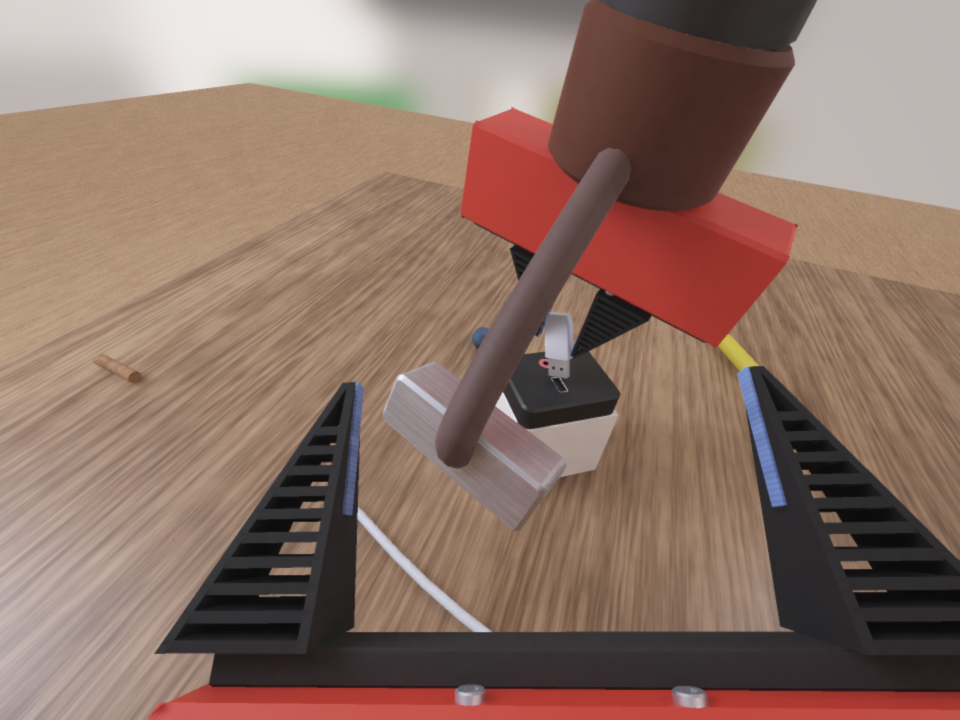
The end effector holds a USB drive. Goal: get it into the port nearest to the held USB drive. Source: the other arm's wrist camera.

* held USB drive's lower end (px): (559, 375)
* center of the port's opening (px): (559, 384)
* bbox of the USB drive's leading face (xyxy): [548, 373, 569, 378]
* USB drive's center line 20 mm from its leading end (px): (558, 344)
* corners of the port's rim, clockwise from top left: (551, 378), (558, 377), (567, 390), (560, 392)
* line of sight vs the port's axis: 50 degrees
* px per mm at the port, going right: 1.7
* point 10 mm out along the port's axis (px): (562, 372)
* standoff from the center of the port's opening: 4.2 mm
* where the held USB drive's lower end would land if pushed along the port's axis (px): (557, 380)
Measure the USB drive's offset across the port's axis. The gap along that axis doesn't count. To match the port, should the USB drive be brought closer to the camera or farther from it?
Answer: Closer
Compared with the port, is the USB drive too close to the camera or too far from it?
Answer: Too far
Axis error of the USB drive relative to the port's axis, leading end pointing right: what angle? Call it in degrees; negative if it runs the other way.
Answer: 14
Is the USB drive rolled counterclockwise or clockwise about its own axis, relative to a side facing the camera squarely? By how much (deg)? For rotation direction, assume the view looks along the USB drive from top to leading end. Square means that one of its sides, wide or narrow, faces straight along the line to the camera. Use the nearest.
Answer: 23 degrees clockwise
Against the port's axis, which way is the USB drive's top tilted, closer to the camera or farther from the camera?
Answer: farther
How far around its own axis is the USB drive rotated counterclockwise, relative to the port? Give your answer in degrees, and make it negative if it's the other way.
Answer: 40
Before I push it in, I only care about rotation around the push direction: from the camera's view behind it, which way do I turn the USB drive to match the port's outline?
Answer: Clockwise
